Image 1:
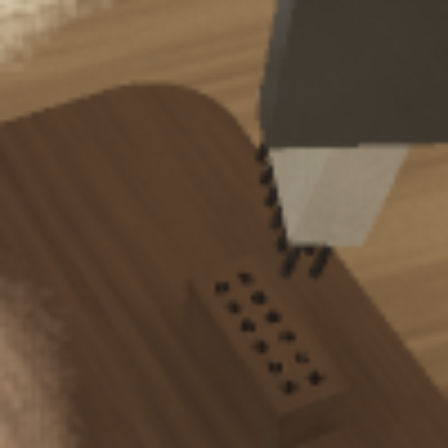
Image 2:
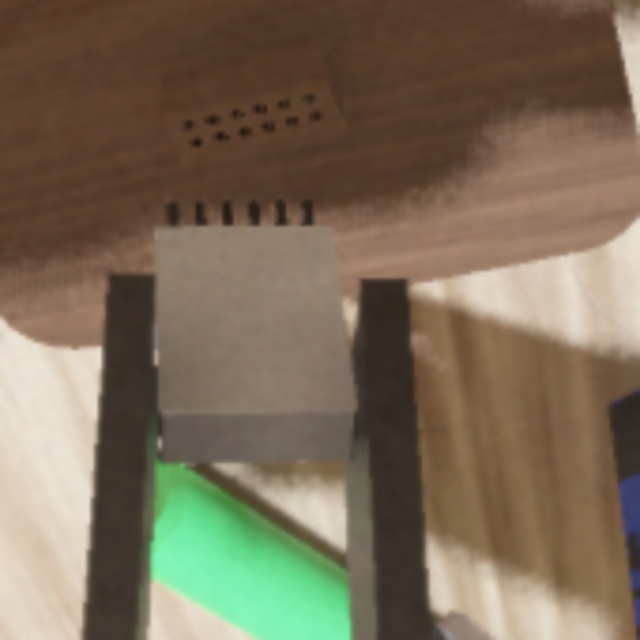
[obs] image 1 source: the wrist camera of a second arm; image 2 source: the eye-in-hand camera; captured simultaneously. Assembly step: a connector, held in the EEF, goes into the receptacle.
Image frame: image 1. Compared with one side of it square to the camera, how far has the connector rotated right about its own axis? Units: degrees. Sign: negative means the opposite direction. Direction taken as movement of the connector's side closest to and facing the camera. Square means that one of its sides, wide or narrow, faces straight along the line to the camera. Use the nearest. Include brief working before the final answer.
Across its tip, its midline runs from [266, 214] to [306, 216]
Square to the camera, that would run from [267, 207] to [306, 224]
So it's rolled about 28° right
Answer: 28
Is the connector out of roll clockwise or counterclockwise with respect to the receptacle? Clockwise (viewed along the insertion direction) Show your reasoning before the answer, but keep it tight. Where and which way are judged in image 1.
Across its tip, its midline runs from [266, 214] to [306, 216]
Matched to the receptacle, that would run from [269, 219] to [304, 211]
So it's rolled about 19° clockwise
Answer: clockwise
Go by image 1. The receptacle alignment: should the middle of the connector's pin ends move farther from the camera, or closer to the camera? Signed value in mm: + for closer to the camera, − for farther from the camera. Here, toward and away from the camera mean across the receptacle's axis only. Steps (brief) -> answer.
Image 1: tip at [286, 215], receptacle at [267, 331]
Image 2: tip at [239, 215], receptacle at [252, 121]
Let g be the gap along the axis, d the offset away from image 1's camera, and s the offset to the right in image 1
s ≈ 0.4 mm
In image 1 it looks 10.0 mm out along the axis: 0.64 g + 0.76 d = 10.0
In image 2 it looks 9.0 mm out along the axis: 0.69 g - 0.21 d - 0.69 s = 9.0
Solving: g = 13.9 mm, d = 1.5 mm
Answer: 1.5
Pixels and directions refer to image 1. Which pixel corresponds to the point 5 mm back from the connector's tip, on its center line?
[303, 177]
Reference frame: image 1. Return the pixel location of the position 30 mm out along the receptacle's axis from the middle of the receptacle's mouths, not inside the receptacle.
[298, 87]
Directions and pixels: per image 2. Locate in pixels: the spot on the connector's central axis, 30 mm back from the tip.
[256, 426]
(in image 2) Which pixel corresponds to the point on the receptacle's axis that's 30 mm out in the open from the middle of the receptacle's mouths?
[251, 352]
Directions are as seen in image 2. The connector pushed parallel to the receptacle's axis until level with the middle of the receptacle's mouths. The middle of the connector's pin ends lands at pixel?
[241, 115]
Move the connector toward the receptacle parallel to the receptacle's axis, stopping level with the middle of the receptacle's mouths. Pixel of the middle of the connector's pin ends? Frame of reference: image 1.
[273, 320]
